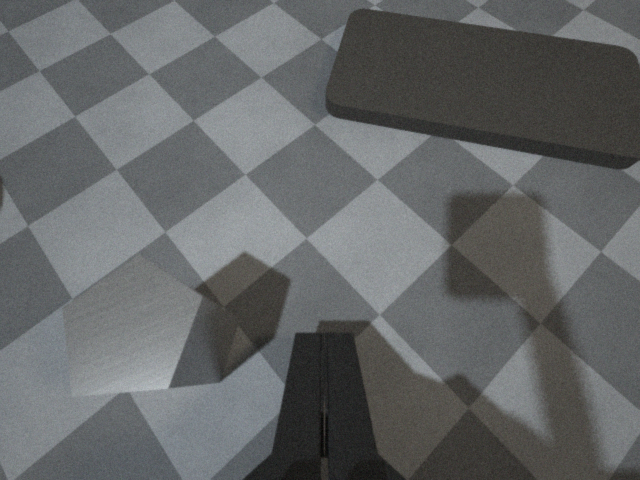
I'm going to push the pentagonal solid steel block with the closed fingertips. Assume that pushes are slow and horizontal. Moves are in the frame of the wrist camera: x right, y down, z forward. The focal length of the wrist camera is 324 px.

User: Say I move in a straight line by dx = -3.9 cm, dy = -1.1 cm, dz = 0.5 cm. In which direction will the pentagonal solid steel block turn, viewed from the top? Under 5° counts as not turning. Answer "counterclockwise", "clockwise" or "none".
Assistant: counterclockwise

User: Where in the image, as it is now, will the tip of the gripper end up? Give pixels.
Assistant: (210, 316)
